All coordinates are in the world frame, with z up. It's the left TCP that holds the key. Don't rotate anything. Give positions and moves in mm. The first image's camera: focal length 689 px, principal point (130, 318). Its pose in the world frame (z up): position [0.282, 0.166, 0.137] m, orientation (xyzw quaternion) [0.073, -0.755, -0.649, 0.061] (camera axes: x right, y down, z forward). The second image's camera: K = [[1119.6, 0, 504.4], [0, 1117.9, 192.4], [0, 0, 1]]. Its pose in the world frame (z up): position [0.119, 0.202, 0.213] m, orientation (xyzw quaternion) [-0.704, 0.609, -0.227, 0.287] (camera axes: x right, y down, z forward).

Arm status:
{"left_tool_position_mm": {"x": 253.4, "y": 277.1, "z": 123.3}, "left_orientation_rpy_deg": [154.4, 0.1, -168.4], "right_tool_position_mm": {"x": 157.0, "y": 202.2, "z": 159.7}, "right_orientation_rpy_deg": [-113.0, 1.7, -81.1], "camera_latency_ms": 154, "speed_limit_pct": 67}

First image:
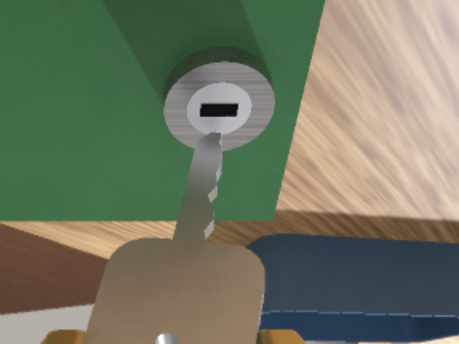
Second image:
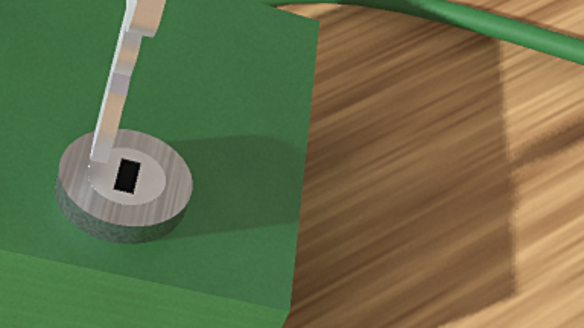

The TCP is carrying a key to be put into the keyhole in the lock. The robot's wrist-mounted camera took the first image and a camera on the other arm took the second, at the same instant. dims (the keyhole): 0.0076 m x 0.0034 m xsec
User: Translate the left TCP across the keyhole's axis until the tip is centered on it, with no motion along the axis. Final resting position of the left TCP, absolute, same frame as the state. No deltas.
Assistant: {"x": 254.1, "y": 272.5, "z": 121.1}
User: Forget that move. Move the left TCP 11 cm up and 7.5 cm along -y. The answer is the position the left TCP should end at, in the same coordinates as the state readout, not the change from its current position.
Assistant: {"x": 253.4, "y": 202.1, "z": 233.3}
